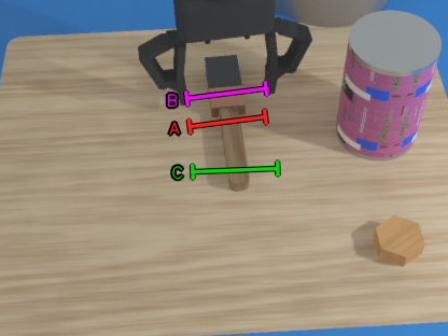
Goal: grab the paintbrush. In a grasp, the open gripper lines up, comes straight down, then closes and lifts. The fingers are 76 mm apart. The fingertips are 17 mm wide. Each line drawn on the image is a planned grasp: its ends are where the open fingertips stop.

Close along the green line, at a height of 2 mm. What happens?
It's held firmly, and lifts cleanly.
